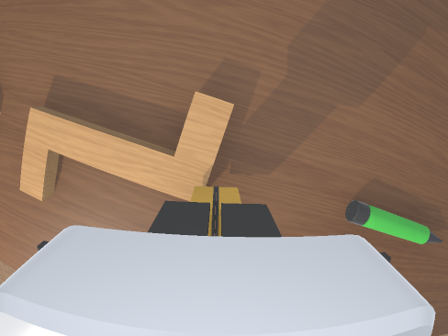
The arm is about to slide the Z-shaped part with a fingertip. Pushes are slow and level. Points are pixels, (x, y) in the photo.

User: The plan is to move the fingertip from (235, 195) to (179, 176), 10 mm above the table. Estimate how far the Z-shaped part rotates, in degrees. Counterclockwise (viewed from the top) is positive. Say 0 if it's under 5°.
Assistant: 0
